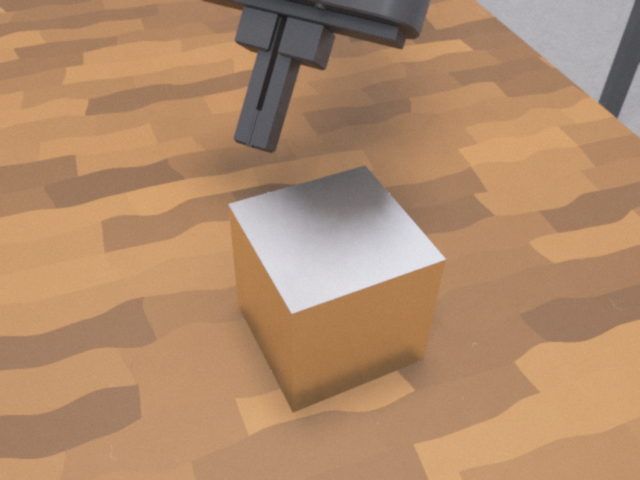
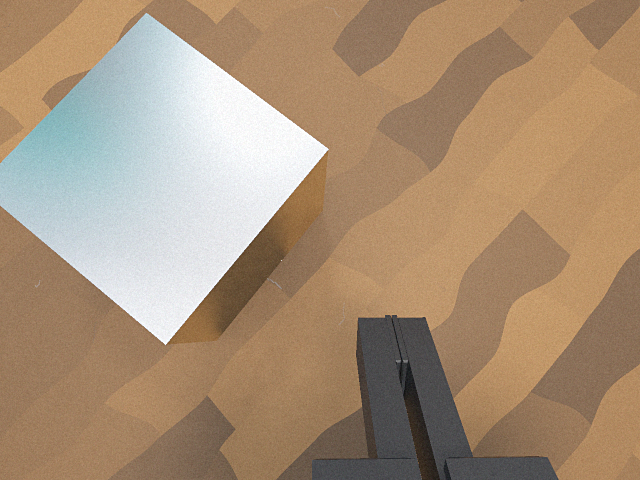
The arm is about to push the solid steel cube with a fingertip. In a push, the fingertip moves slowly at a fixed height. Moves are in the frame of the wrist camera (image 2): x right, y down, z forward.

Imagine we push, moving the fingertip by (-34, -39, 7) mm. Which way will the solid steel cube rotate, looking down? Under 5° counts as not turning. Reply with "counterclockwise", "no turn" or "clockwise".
counterclockwise
